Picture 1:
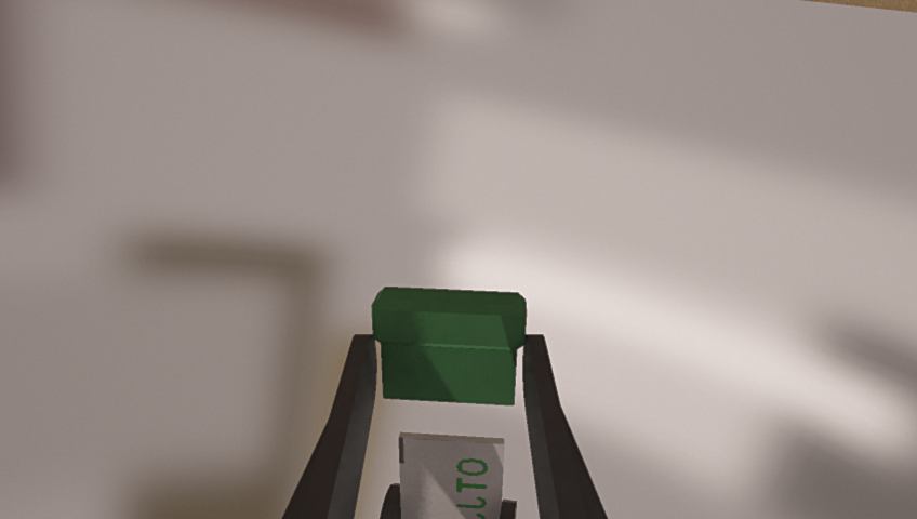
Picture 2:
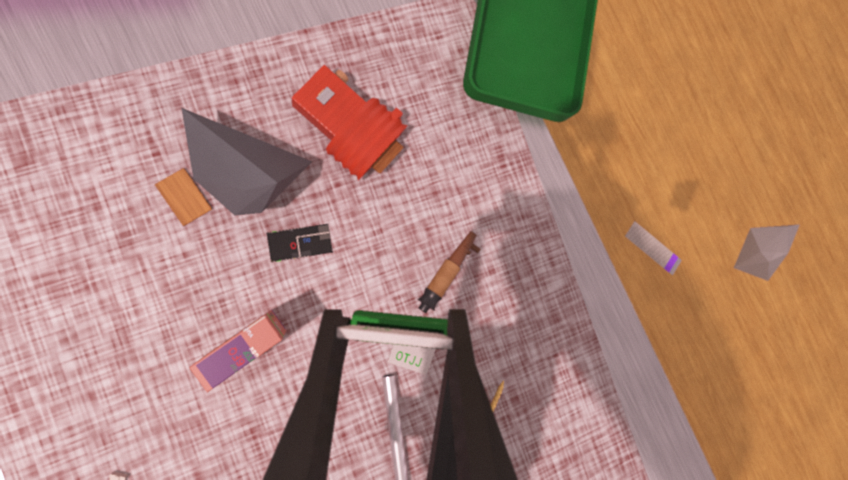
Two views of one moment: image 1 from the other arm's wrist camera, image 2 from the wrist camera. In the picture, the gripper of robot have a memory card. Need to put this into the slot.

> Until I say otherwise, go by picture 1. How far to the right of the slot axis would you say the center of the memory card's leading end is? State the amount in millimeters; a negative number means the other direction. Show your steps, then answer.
Leading end at (451, 437), slot at (449, 394)
Gap along the axis ≈ 11.4 mm
Pushed straight in, it lands at (451, 395)
Its miss has a component of 2.5 px right
Scale that way ≈ 4.55 px/mm
Offset = 2.5 / 4.55 = 0.5 mm
Final answer: 0.5
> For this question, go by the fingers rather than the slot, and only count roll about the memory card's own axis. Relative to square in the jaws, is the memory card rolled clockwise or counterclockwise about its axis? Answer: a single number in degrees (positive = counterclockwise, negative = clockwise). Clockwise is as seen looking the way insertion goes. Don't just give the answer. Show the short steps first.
Across its leading end, its midline runs from (399, 434) to (504, 440)
Square in the fingers, that would run from (400, 431) to (504, 444)
So it's rolled about 6° clockwise
Final answer: -6
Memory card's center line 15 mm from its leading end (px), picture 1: (451, 489)
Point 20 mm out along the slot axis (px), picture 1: (448, 467)
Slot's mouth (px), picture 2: (399, 331)
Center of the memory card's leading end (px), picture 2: (397, 333)
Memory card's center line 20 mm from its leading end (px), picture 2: (395, 336)
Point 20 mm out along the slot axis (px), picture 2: (399, 334)
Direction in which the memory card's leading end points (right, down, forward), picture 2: [-0.04, 0.16, 0.99]
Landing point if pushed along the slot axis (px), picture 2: (397, 331)
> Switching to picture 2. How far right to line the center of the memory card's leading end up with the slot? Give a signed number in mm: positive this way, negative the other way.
0.6
